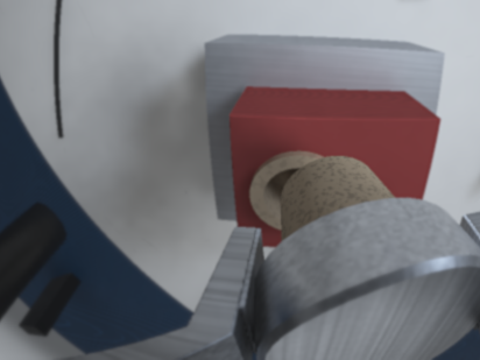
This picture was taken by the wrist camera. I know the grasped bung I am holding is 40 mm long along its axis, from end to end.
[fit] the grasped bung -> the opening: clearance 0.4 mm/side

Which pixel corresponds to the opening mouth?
(298, 197)

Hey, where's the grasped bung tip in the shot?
(330, 199)

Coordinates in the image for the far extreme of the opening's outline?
(301, 223)

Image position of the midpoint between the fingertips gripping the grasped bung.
(363, 256)

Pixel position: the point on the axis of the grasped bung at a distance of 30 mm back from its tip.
(370, 299)

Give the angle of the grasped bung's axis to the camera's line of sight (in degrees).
38 deg

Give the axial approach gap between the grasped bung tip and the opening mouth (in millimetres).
37.2 mm

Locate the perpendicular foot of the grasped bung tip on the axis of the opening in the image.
(300, 270)

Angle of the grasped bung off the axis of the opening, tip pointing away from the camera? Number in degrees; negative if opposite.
0

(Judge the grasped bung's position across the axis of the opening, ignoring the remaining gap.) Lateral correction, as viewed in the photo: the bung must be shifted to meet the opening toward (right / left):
Left

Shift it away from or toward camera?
Away

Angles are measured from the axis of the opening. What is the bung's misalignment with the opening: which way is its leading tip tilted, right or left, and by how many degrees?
Left, 6 degrees
